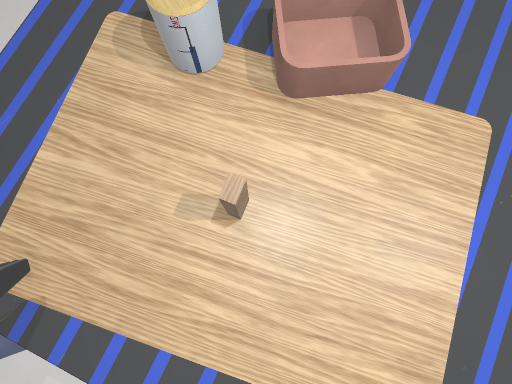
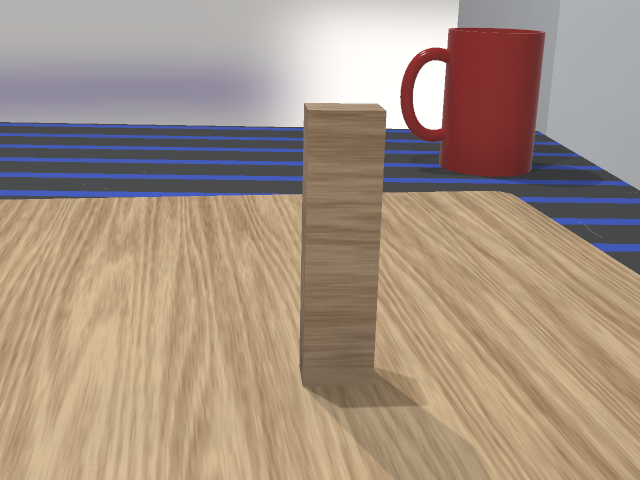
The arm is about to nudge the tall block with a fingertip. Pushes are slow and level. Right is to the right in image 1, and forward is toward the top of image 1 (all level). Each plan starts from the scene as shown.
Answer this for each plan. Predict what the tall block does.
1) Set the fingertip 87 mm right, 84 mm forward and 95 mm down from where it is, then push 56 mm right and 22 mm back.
It starts to tip over.
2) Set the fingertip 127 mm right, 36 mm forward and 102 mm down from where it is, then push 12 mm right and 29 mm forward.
It starts to tip over.
